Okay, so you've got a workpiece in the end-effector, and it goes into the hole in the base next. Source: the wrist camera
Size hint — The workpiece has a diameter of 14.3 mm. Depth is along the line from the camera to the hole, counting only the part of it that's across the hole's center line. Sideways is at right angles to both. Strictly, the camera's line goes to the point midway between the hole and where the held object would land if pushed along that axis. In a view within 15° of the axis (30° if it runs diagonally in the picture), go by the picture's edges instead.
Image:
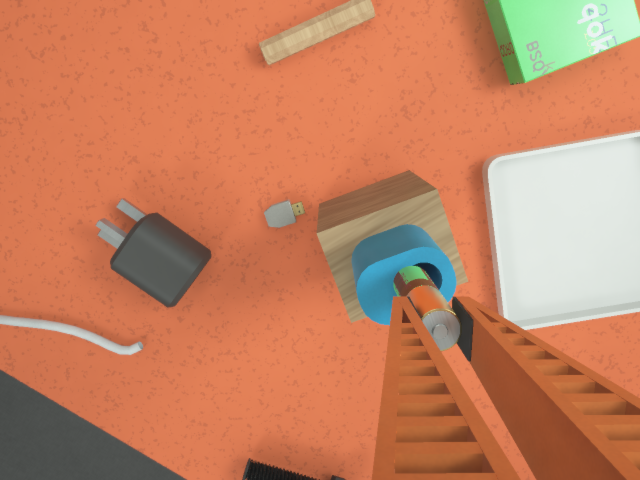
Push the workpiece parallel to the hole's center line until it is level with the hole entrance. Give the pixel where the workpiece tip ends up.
[410, 281]
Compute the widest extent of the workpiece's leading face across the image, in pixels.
36
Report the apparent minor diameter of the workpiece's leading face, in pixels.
34
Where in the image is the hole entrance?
[423, 280]
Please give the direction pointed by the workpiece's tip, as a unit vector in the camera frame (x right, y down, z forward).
[-0.02, -0.22, 0.98]
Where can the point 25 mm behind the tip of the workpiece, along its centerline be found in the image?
[423, 303]
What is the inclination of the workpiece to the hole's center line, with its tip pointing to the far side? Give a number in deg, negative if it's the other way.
-1
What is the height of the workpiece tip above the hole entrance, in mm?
1.4
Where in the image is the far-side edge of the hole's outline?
[431, 296]
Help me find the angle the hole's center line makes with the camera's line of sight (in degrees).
19
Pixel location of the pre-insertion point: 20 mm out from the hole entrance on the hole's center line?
[432, 296]
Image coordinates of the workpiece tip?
[411, 282]
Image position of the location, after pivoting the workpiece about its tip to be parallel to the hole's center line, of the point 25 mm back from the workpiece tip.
[421, 303]
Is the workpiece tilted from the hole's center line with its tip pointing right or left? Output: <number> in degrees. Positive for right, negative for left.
-1
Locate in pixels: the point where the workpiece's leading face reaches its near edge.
[402, 267]
